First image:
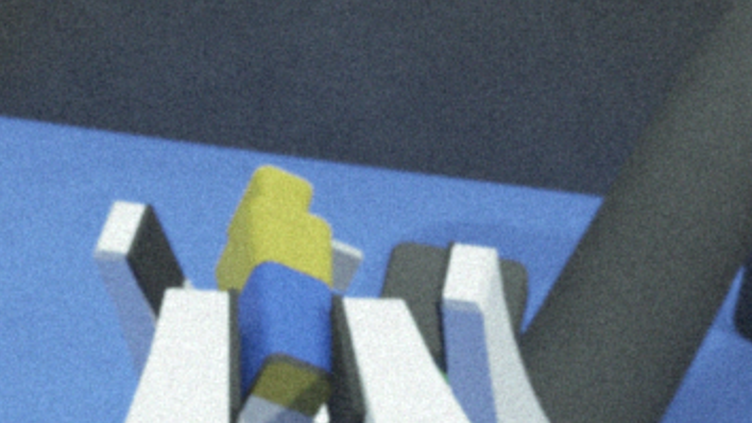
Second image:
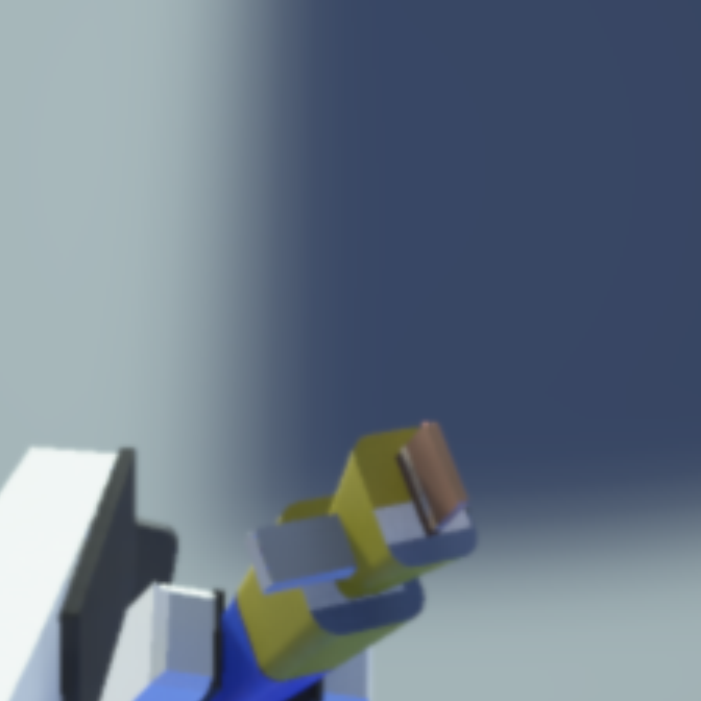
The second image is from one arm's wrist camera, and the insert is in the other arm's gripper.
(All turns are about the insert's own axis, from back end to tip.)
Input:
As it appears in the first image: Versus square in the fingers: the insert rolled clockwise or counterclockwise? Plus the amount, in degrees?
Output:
20.7° clockwise
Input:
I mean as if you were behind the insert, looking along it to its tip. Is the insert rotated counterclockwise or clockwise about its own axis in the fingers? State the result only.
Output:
Clockwise
